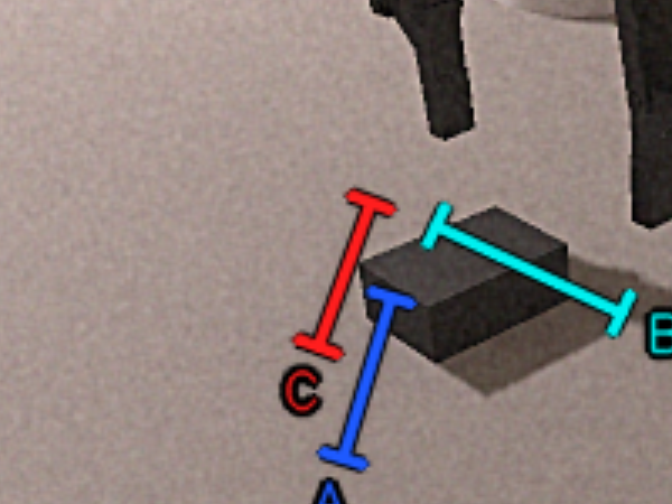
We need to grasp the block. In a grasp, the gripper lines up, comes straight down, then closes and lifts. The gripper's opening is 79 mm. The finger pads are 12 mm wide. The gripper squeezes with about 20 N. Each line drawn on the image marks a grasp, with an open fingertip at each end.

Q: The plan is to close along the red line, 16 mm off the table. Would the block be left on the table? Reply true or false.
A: true
